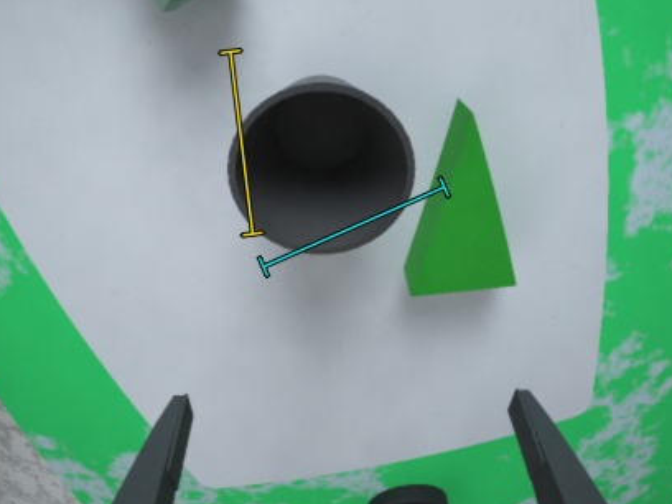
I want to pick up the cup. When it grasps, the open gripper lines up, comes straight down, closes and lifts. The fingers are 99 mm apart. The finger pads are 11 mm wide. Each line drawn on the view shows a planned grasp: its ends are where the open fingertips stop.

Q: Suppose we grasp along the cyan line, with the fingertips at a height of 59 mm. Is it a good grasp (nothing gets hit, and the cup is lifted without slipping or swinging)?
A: No
